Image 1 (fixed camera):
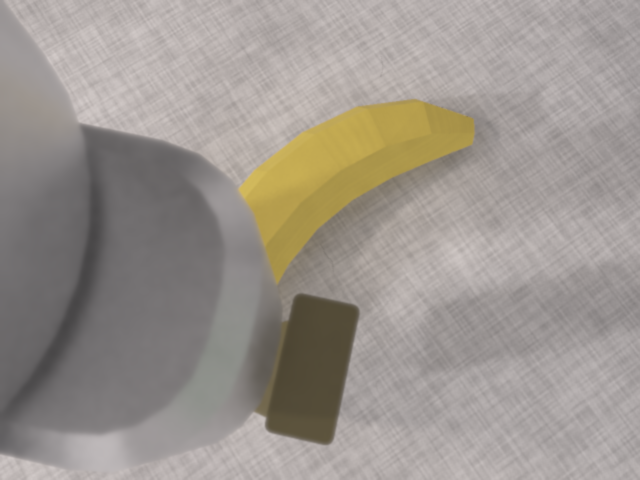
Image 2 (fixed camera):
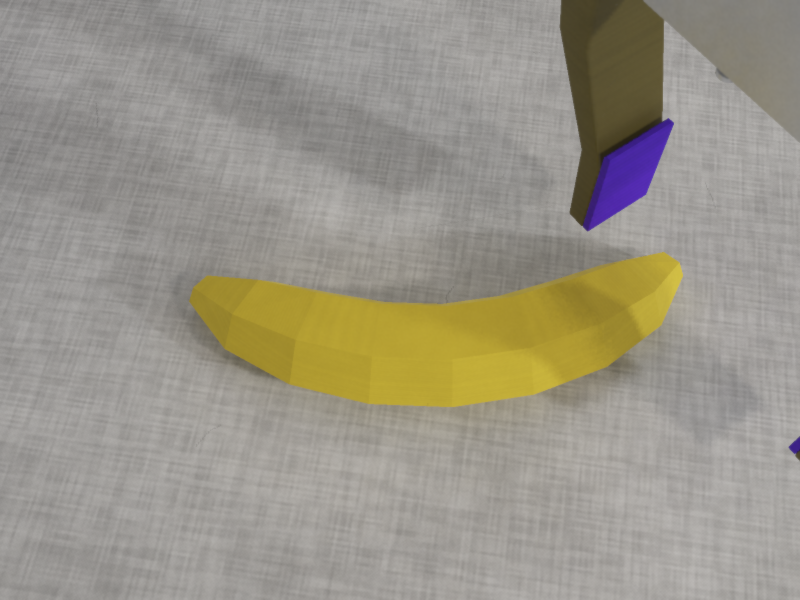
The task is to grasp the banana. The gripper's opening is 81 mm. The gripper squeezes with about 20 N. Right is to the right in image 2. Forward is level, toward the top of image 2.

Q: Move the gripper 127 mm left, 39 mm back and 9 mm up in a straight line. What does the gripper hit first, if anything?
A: Nothing
